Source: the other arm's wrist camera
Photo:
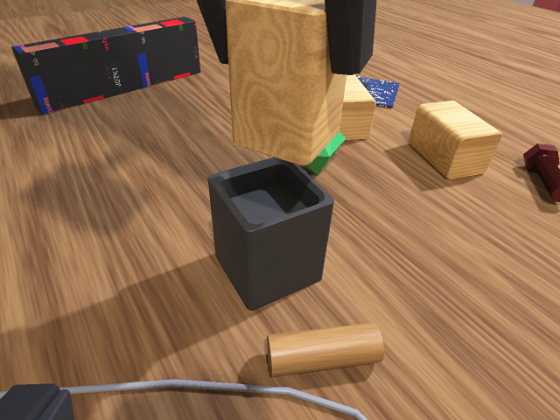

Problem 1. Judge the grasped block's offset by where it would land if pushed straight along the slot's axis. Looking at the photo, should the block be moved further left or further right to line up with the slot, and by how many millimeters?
Further left, 6.5 mm
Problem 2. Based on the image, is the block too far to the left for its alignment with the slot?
No
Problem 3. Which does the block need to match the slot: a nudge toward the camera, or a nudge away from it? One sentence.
It needs a nudge toward the camera.
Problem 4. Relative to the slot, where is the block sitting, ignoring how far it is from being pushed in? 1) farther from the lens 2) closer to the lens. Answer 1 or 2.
1
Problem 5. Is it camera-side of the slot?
No.
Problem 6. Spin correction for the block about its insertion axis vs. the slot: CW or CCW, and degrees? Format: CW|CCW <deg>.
CW 32
